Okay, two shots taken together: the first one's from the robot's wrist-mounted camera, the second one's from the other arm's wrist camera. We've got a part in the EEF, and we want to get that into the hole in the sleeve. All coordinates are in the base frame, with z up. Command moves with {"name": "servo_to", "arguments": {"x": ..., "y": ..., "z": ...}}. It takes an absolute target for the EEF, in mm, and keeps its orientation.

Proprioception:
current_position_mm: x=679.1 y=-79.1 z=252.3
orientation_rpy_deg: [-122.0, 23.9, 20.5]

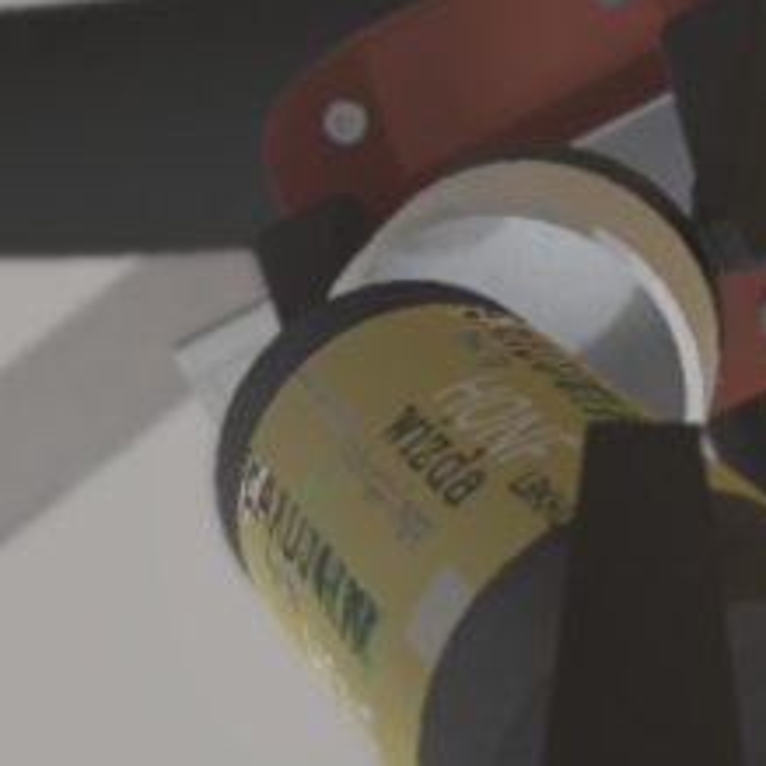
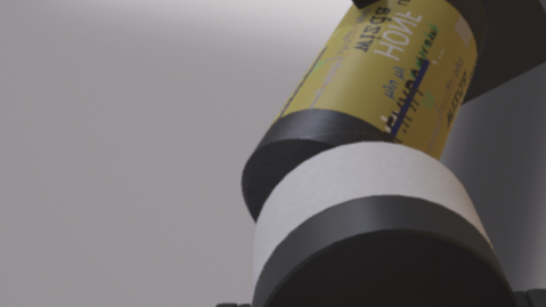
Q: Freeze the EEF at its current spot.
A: {"name": "servo_to", "arguments": {"x": 679.1, "y": -79.1, "z": 252.3}}
